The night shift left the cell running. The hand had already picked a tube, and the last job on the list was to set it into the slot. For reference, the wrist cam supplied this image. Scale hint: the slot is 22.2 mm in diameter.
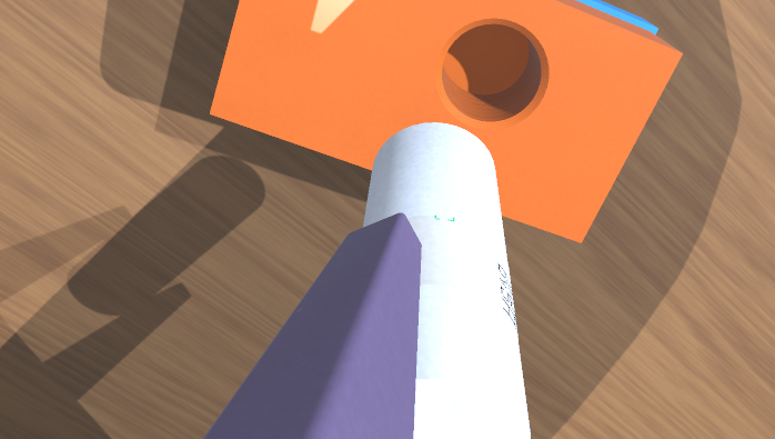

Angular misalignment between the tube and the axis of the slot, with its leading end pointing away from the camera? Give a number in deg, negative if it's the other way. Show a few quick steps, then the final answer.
If it were straight, the tube would be seen about 24° from end-on
It's seen about 33° from end-on
Its tail end leans 33 - 24 = 9° away from the camera, so its leading end points toward the camera
Final answer: -9

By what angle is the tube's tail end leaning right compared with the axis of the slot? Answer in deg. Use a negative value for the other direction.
-1

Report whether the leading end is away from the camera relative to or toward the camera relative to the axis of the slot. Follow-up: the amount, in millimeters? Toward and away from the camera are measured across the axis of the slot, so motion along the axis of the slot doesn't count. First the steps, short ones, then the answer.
Leading end at (434, 173), slot at (492, 76)
Gap along the axis ≈ 40.8 mm
Pushed straight in, it lands at (435, 100)
Its miss has a component of 16.2 px away from the camera
Scale that way ≈ 4.39 px/mm
Offset = 16.2 / 4.39 = 3.7 mm
Final answer: 3.7 mm away
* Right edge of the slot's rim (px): (542, 69)
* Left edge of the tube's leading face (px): (379, 179)
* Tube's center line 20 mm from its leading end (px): (433, 251)
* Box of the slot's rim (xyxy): [441, 25, 542, 123]
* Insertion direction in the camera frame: [-0.03, -0.40, 0.92]
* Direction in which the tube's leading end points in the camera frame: [-0.03, -0.54, 0.84]
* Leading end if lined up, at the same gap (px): (511, 142)
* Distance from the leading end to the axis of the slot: 13.7 mm
